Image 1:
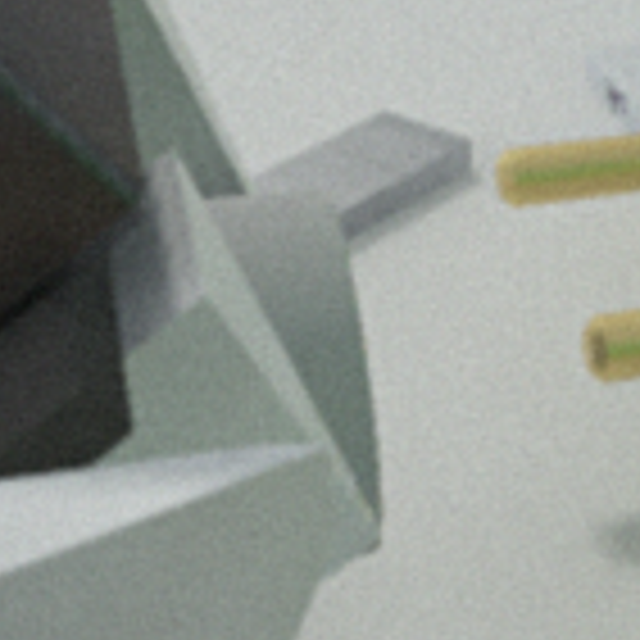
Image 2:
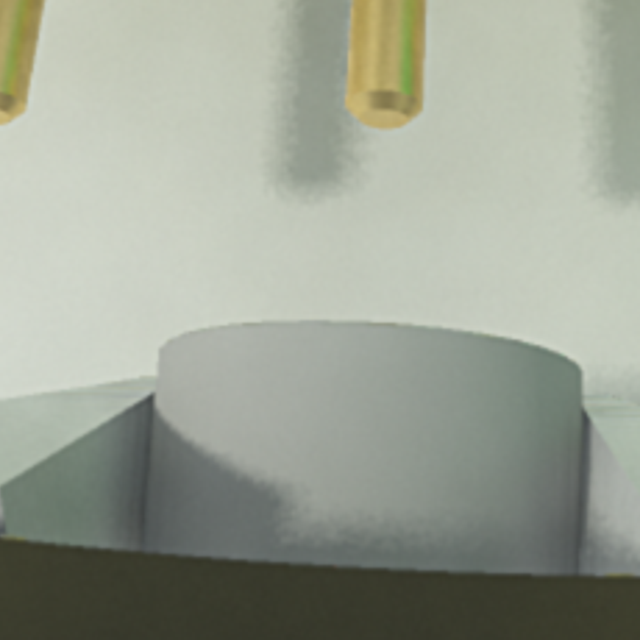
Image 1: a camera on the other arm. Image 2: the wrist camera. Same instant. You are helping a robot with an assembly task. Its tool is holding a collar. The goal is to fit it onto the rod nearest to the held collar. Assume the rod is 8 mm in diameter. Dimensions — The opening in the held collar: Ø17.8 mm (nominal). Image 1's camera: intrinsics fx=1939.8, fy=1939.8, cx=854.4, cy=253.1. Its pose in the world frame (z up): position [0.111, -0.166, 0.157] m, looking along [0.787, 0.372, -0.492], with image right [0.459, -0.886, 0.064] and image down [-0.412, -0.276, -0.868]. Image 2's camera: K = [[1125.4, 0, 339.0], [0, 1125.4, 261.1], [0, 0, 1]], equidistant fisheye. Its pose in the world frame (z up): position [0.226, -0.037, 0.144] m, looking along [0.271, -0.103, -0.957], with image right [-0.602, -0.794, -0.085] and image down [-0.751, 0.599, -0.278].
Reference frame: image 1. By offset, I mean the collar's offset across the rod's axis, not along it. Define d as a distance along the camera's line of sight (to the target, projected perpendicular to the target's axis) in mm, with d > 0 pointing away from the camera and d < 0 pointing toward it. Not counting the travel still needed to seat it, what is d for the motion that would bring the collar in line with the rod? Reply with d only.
1.6
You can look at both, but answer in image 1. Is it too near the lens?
Yes
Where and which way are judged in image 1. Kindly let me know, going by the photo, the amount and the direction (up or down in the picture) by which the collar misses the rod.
Up, 2.1 mm
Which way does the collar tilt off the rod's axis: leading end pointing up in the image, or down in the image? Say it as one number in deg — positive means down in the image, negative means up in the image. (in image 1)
0
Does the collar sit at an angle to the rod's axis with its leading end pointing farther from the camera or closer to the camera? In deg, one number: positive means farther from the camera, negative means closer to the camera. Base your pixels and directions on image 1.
0
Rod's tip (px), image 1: (586, 351)
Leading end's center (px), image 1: (348, 369)
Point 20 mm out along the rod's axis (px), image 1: (408, 379)
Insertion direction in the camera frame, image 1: [0.92, -0.13, 0.36]
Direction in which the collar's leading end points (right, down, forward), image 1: [0.92, -0.13, 0.36]
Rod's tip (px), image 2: (383, 119)
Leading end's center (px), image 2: (370, 368)
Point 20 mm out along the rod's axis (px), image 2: (374, 309)
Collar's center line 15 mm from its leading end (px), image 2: (361, 529)
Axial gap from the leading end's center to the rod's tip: 26.3 mm
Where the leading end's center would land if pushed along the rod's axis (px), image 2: (383, 109)
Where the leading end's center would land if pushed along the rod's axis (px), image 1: (587, 332)
